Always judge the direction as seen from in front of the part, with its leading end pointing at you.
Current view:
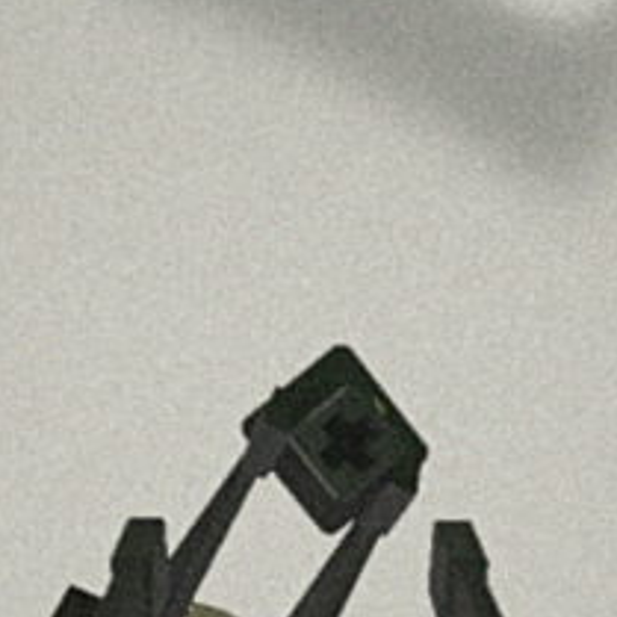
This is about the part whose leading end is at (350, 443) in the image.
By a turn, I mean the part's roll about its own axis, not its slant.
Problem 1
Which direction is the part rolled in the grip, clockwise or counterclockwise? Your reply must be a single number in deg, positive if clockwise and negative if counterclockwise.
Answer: 26

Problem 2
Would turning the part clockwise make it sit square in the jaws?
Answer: no
